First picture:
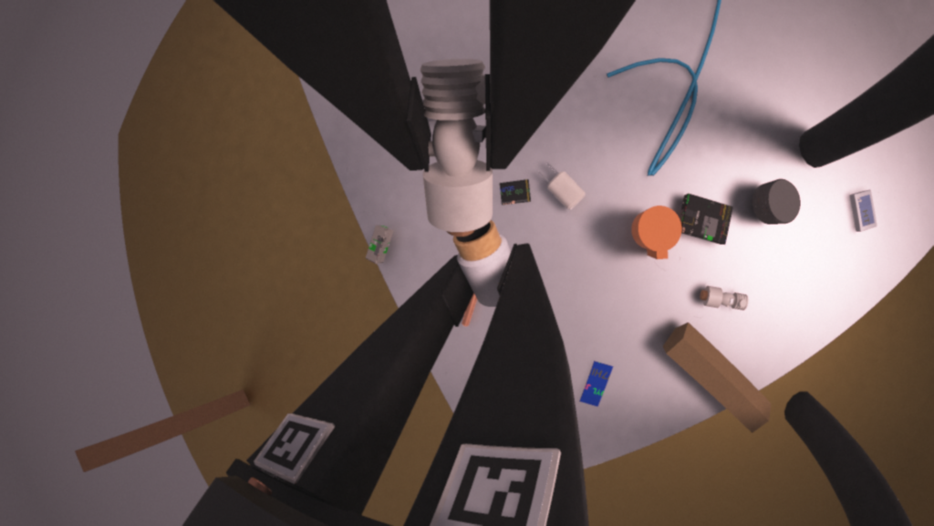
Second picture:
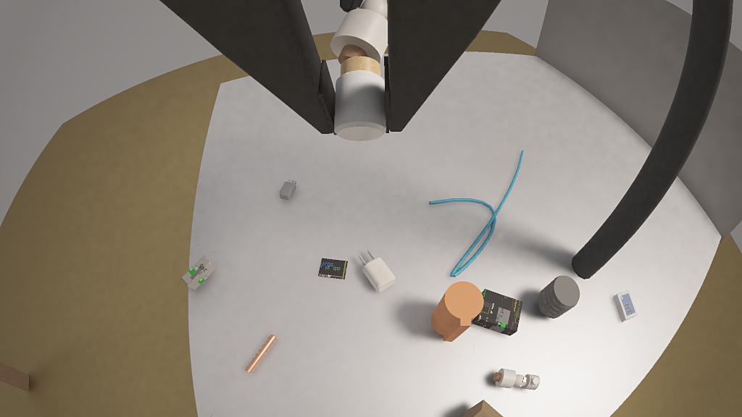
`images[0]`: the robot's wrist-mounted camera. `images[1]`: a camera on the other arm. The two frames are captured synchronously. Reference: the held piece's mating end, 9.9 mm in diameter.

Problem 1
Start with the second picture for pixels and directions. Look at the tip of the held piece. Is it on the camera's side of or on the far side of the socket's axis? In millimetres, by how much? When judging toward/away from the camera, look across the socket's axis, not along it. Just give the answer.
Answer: 1 mm to the far side
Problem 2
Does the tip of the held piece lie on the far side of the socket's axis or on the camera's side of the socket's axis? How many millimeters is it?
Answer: 1 mm to the far side
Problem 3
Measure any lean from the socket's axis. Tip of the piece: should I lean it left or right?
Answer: Right.
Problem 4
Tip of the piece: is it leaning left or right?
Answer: Left.
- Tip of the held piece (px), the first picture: x=460, y=228
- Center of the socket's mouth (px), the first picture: x=473, y=230
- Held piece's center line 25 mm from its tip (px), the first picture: x=456, y=156
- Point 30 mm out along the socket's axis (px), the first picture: x=434, y=147
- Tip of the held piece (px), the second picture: x=349, y=63
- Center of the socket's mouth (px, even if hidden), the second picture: x=360, y=66
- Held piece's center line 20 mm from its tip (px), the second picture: x=368, y=26
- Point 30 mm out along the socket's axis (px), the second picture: x=360, y=10
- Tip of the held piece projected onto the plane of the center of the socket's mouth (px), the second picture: x=349, y=67
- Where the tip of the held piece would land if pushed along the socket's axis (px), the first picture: x=462, y=232
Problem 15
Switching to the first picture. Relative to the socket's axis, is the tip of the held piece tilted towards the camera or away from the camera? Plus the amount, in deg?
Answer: 8 degrees away
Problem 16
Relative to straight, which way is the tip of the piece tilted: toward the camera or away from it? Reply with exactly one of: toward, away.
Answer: away
